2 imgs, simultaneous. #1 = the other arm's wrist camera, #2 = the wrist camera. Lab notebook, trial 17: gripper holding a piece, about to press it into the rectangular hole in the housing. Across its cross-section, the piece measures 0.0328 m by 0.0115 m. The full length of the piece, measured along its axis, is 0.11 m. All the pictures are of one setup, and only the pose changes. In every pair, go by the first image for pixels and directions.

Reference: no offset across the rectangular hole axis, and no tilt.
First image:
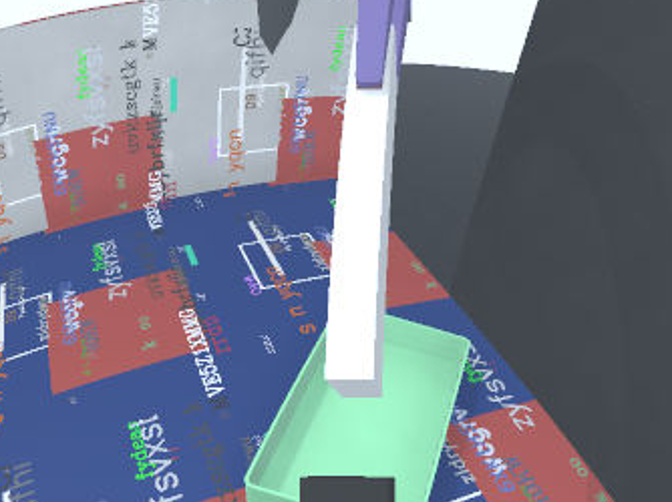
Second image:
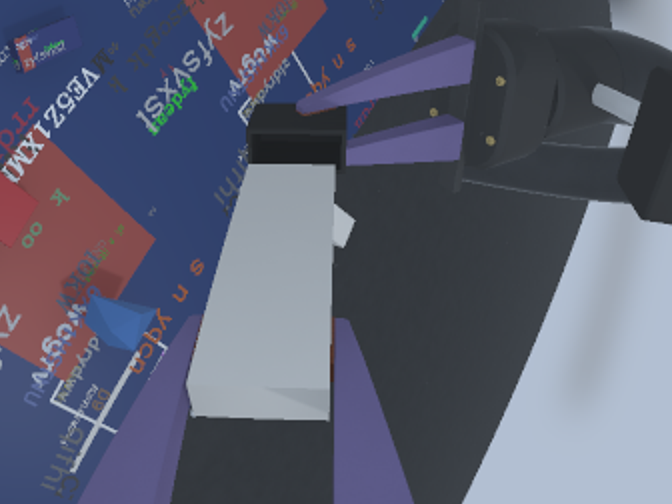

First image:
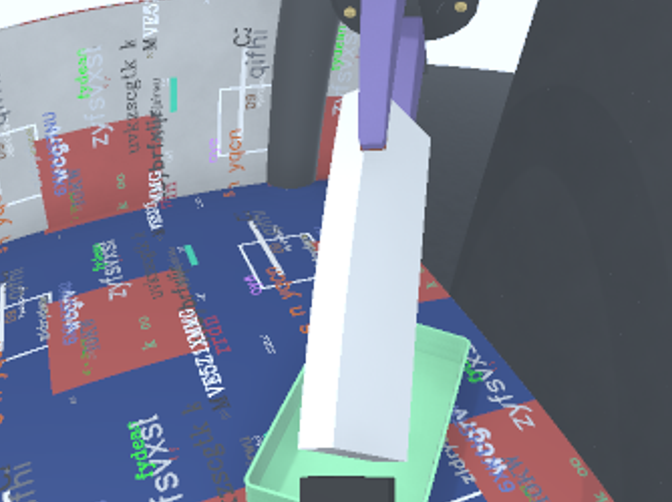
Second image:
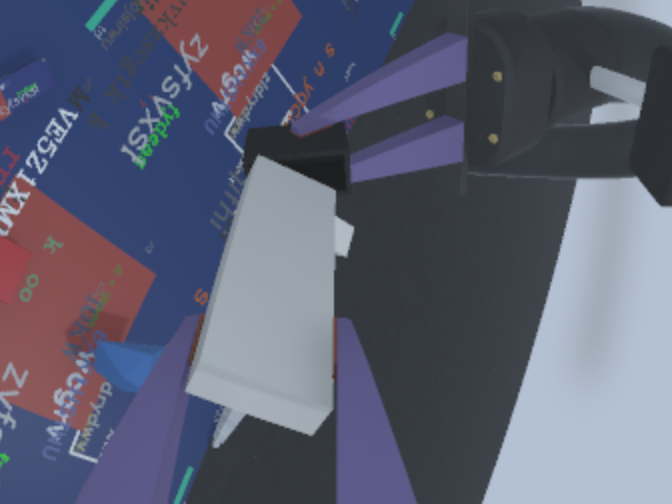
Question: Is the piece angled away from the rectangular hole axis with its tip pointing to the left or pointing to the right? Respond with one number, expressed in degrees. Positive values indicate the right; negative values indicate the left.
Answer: -3

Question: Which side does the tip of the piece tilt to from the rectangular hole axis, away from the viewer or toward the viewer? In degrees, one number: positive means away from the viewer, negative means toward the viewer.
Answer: -4

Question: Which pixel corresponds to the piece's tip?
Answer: (355, 455)

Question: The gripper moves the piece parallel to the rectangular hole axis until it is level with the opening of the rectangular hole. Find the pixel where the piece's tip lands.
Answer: (355, 476)

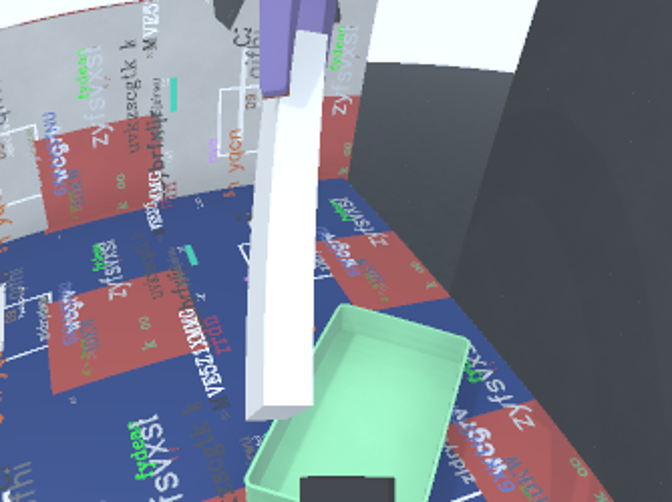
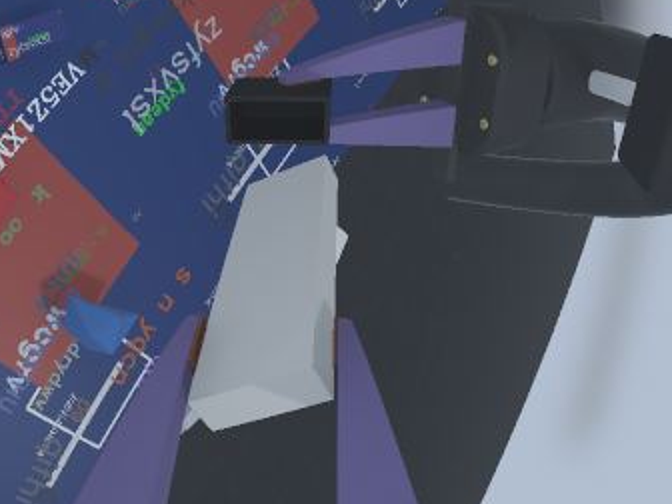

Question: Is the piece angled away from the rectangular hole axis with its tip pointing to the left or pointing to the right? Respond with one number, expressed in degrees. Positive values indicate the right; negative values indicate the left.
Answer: 3

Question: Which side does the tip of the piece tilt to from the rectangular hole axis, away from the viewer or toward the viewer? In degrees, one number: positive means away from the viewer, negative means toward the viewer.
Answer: -1

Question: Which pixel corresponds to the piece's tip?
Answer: (276, 413)

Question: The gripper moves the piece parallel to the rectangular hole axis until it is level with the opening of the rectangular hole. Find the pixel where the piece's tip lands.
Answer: (274, 475)
